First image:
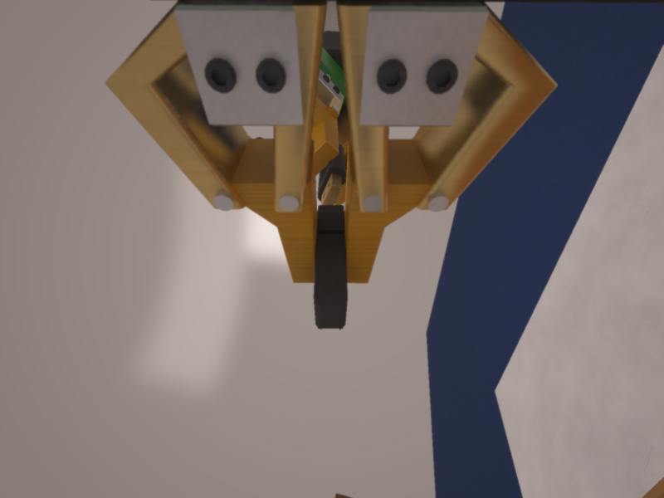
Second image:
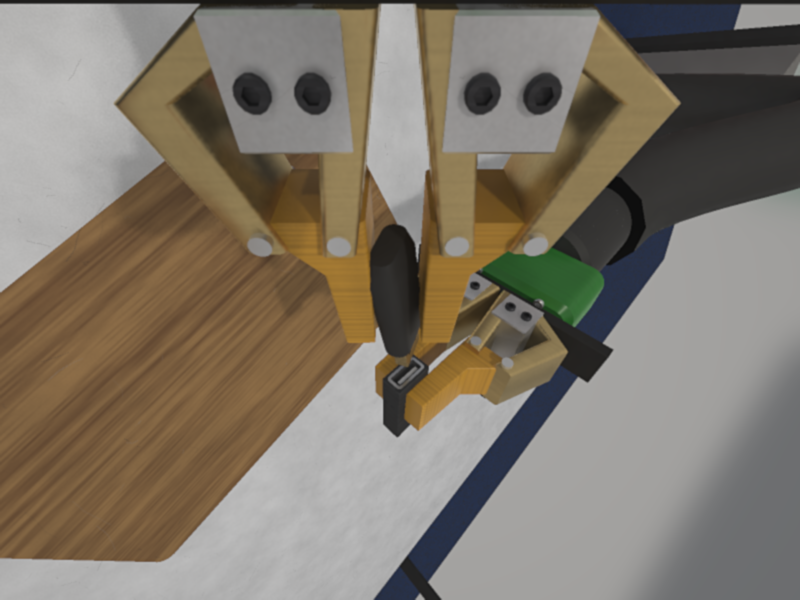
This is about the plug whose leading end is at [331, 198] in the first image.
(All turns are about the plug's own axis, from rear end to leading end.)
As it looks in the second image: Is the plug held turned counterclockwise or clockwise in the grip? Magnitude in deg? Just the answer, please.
Clockwise, 21°
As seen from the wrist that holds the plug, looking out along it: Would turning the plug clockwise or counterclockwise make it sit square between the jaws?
Counterclockwise
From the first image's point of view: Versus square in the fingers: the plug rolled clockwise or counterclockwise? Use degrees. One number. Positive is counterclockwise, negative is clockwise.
+21
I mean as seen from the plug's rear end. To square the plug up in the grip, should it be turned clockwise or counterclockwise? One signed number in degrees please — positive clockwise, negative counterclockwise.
-21
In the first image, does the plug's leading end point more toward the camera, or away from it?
Toward
